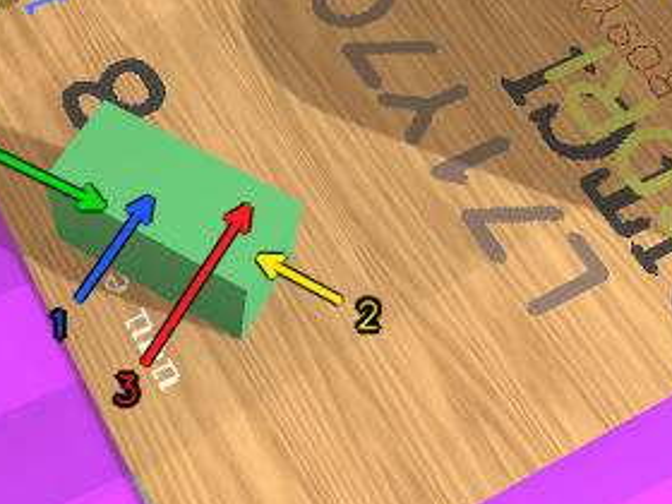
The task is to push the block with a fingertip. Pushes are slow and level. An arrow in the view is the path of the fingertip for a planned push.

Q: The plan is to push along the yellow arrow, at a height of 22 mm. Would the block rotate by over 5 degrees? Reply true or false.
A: false
